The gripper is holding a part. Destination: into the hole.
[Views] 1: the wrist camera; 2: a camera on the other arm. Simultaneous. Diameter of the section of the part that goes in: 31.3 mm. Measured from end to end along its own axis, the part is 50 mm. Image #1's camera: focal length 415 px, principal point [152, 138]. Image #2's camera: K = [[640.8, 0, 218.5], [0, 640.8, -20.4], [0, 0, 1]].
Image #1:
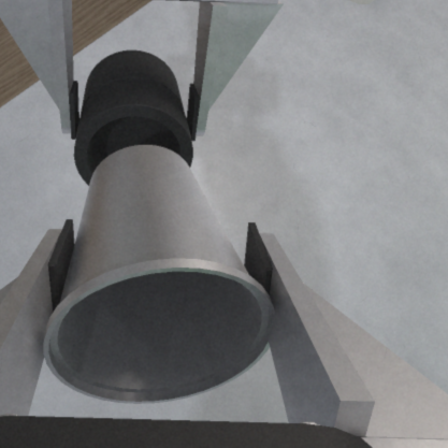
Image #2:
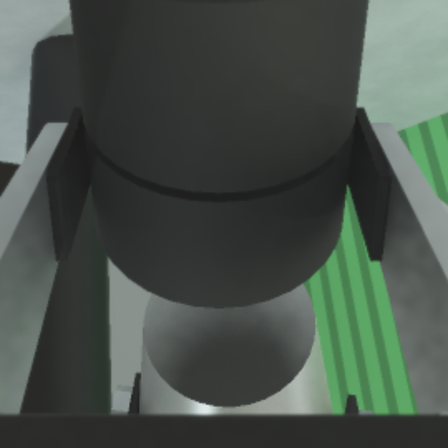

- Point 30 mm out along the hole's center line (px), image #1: [136, 215]
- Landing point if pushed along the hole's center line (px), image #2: [230, 223]
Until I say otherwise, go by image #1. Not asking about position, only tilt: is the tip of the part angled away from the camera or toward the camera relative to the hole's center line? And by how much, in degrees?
Toward, 1°
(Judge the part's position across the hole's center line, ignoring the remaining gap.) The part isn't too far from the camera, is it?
No, it isn't.
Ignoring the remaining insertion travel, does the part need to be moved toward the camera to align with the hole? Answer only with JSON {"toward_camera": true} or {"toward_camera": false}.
{"toward_camera": false}
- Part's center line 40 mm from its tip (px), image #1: [157, 303]
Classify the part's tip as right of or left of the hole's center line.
Right
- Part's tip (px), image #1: [142, 187]
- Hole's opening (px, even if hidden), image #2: [219, 199]
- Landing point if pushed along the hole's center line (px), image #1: [139, 144]
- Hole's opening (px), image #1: [134, 157]
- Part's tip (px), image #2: [229, 317]
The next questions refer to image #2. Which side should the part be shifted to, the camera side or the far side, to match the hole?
The far side, 5.4 mm.
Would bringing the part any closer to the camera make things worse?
Yes
